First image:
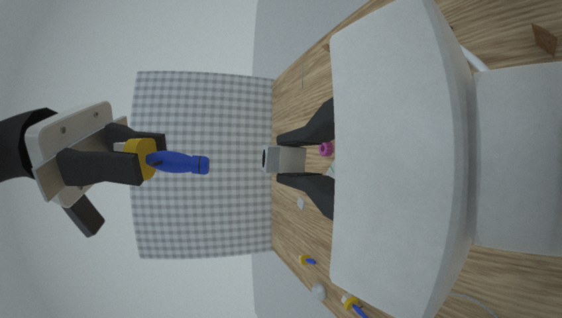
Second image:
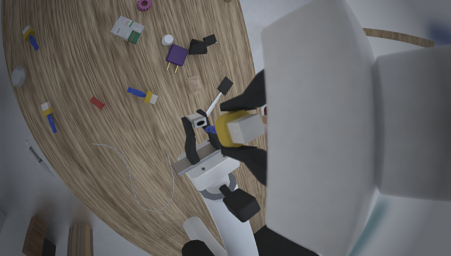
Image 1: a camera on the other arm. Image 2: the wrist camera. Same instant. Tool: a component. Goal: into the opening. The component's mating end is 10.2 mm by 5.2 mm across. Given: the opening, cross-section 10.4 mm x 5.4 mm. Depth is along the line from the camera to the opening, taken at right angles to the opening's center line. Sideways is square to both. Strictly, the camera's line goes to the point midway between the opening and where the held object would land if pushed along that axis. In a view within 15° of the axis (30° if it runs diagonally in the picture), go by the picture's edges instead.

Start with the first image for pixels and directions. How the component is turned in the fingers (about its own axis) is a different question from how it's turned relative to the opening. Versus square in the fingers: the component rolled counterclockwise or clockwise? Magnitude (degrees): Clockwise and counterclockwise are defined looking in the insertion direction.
Counterclockwise, 19.4°
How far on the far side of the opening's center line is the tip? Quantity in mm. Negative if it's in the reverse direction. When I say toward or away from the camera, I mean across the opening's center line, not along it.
5.8
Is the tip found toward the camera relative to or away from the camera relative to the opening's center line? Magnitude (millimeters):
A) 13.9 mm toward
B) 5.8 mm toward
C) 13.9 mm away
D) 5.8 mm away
D
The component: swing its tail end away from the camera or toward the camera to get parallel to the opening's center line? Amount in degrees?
Toward, 18.9°
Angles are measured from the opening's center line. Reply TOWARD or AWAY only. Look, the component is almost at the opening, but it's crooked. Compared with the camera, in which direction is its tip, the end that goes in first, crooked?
TOWARD
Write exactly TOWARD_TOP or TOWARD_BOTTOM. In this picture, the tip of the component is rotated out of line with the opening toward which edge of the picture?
TOWARD_BOTTOM
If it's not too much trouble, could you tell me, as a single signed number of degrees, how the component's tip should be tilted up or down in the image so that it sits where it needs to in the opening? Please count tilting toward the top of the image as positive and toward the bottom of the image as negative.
+4.2°
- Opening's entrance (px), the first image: [263, 158]
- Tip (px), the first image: [208, 165]
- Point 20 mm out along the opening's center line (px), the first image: [227, 157]
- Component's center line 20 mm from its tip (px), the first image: [175, 162]
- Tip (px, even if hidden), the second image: [208, 129]
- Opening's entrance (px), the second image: [200, 123]
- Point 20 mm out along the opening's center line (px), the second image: [209, 128]
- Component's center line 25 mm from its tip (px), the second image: [221, 128]
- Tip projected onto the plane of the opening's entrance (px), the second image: [195, 120]
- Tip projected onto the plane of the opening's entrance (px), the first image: [260, 166]
